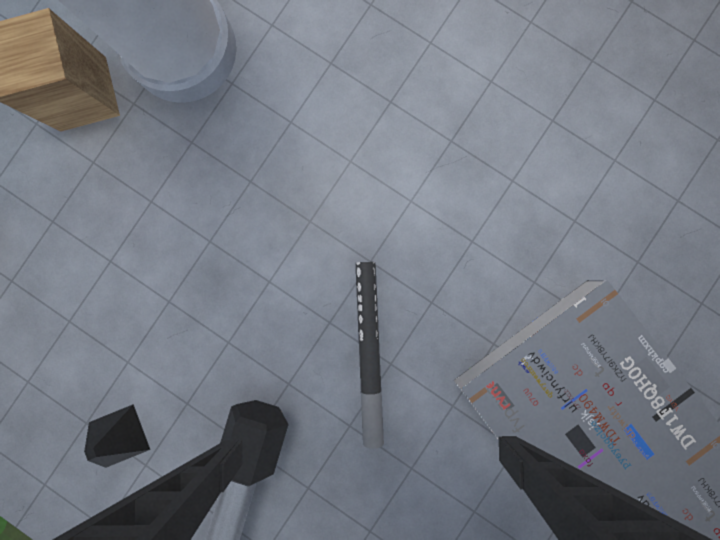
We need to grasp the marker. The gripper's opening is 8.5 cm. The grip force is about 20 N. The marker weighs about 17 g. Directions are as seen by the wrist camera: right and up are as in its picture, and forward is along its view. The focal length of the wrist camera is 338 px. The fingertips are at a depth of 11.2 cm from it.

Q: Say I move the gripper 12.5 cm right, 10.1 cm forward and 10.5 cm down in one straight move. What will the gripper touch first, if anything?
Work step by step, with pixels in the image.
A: Path of the gripper's tip: [369, 450] to [562, 532]
Height above the table: 15.9 cm to 5.3 cm
Nothing is in the way.
Answer: Nothing

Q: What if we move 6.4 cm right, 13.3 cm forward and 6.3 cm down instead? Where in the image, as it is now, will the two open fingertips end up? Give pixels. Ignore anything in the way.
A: [393, 439] and [511, 438]

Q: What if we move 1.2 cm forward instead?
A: [253, 433] and [483, 430]

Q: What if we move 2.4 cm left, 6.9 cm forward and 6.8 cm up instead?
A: [242, 257] and [399, 254]

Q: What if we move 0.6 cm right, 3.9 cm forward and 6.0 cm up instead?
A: [285, 272] and [475, 268]
